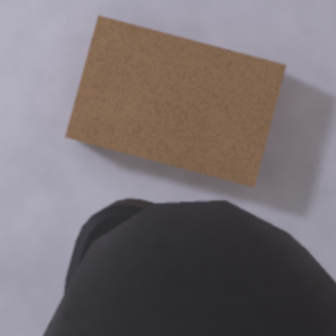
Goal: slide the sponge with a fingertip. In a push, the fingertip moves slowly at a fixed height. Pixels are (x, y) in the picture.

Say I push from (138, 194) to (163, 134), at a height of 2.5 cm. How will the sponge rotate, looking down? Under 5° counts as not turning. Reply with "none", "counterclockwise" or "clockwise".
none
